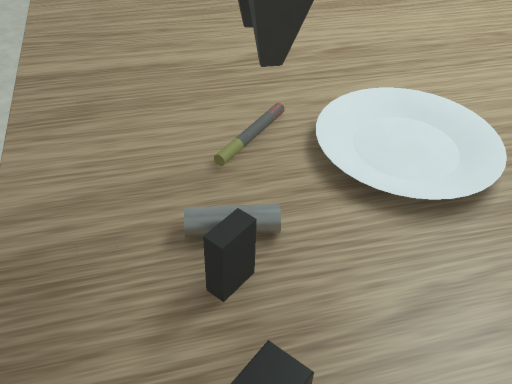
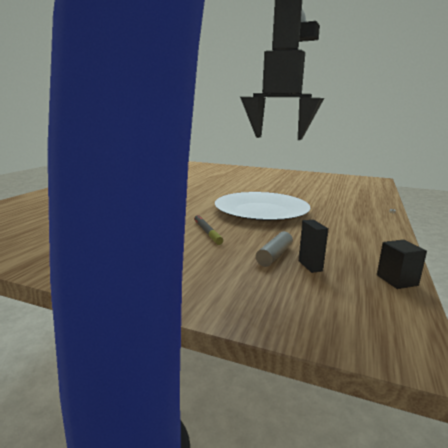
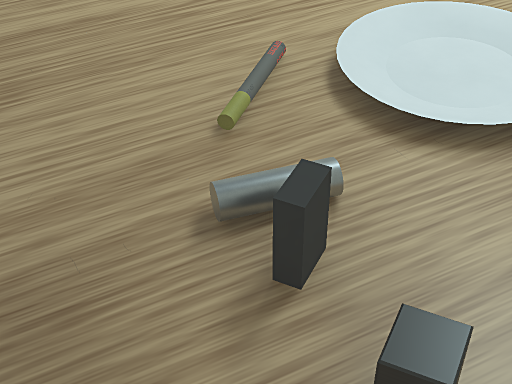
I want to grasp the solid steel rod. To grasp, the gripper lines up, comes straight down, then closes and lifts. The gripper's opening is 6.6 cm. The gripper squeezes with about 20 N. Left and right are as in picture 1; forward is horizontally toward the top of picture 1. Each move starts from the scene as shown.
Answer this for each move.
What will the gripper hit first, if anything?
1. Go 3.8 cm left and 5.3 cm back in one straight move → Nothing
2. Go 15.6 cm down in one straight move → Nothing
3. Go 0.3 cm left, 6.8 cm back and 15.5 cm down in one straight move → Nothing
